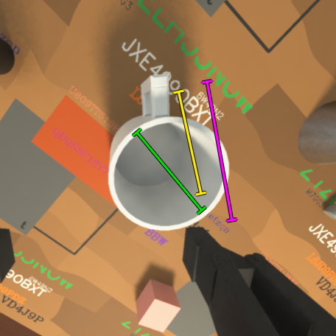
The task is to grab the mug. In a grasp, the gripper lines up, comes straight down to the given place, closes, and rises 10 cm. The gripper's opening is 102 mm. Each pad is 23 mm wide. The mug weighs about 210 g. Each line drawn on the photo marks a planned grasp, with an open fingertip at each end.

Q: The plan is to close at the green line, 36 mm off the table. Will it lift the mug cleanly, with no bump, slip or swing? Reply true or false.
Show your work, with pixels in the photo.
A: Open fingertips: [136, 132] and [201, 210]
Way in: a finger hits the mug at [156, 125].
Answer: false
